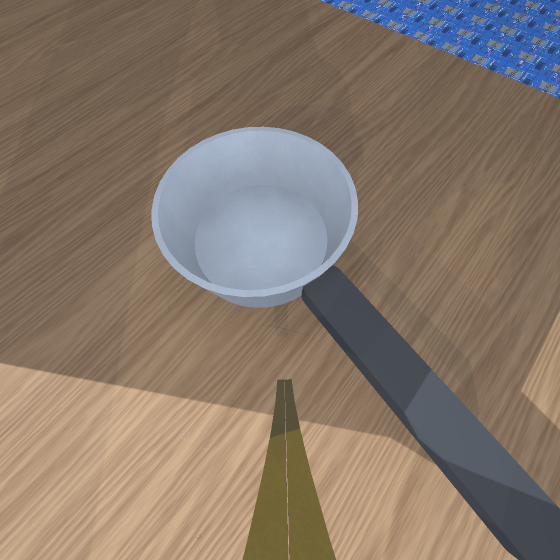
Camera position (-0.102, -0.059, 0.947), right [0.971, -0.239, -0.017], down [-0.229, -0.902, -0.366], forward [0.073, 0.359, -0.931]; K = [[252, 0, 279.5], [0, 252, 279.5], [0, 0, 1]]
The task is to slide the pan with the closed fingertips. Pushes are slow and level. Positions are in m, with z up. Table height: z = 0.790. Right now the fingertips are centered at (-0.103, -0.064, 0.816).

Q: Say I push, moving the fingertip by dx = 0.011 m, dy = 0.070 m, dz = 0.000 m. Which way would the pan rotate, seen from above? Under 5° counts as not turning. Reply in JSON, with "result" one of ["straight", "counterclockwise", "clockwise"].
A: {"result": "straight"}
